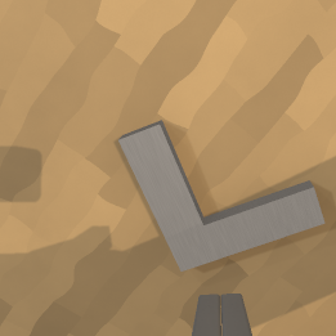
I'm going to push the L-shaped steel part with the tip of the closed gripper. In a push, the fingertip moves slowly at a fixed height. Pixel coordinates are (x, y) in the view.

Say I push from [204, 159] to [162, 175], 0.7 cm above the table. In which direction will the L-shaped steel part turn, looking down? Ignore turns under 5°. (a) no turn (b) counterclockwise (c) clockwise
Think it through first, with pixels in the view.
In the view, it goes mostly left.
The center of mass is at [212, 208].
The push's line passes above the center of mass.
Pushing left, above the center of mass, turns it counterclockwise.
Answer: b
